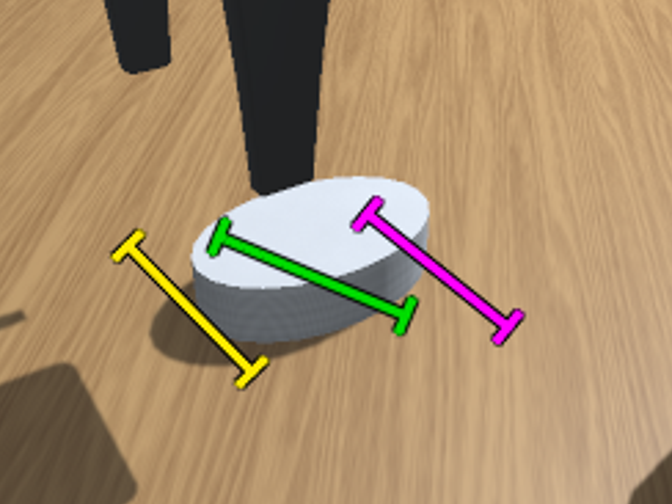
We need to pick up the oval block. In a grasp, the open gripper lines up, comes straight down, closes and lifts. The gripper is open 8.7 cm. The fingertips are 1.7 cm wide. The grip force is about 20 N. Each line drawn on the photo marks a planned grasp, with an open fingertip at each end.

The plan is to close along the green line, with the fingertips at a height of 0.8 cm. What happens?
It's held firmly, and lifts cleanly.
